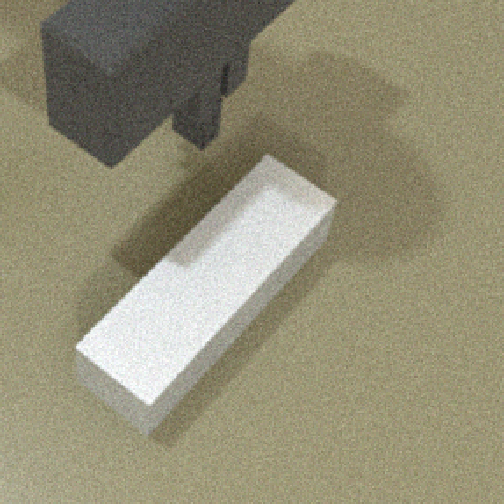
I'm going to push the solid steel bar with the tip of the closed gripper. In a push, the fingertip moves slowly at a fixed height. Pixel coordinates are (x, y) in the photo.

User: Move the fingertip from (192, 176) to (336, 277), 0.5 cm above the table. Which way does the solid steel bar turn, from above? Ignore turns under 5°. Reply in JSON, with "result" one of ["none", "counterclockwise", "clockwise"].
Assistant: {"result": "clockwise"}

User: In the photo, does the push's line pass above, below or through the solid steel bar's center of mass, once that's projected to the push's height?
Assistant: Above it

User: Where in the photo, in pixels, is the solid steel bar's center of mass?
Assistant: (210, 289)

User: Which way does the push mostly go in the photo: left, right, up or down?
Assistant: right
